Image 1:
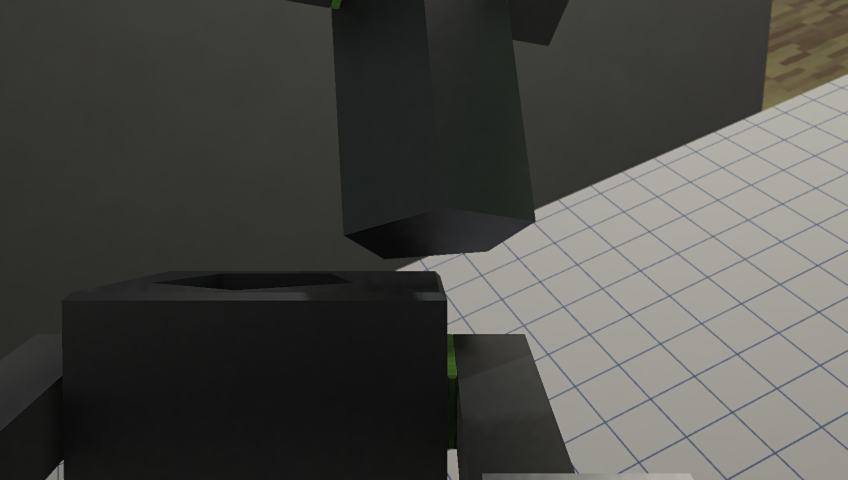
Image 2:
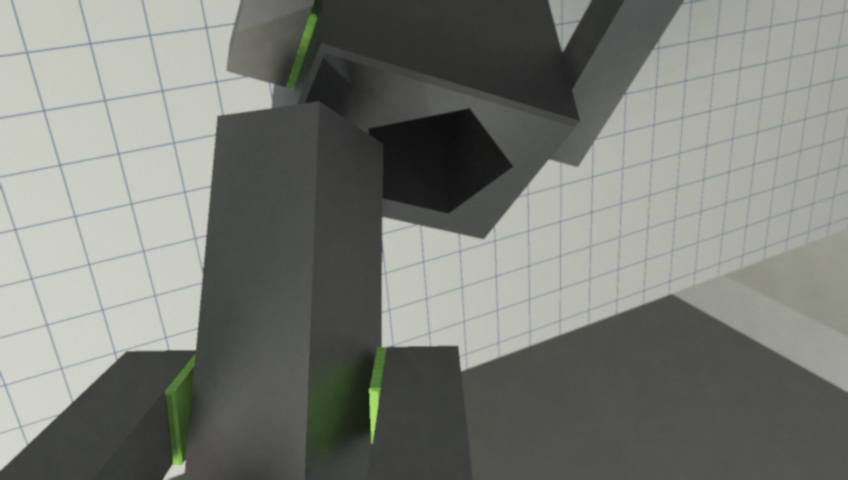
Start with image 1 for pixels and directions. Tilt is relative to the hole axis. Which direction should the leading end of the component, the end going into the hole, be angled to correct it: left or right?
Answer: left
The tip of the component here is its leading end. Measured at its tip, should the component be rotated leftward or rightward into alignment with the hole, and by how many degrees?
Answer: Leftward, 3.0°
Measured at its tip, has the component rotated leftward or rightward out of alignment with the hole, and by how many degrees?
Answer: Rightward, 3.0°
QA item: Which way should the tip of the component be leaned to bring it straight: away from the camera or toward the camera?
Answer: The tip should be leaned 17.2° away from the camera.
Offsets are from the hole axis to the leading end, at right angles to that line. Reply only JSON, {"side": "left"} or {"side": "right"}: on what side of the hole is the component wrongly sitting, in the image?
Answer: {"side": "right"}
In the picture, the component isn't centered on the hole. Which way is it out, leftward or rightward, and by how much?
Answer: Rightward, 33.5 mm
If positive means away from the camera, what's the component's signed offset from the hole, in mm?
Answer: -8.3 mm
